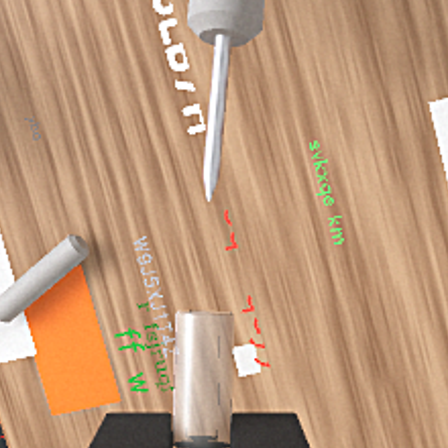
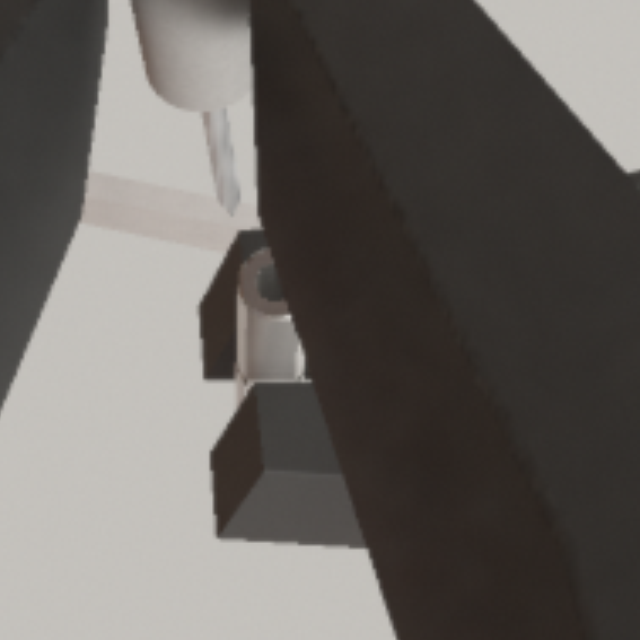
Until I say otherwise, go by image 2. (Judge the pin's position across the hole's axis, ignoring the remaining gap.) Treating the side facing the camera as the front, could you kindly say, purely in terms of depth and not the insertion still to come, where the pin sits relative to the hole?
In front of it
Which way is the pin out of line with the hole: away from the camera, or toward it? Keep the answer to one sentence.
It is out of line toward the camera.
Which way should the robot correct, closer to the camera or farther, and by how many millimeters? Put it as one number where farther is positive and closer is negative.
+1 mm
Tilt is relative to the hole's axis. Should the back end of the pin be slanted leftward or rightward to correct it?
It should be slanted rightward.
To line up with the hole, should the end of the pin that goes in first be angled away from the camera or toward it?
away
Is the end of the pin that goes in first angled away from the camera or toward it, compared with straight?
toward
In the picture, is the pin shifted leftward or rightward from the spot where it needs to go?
It's shifted leftward.
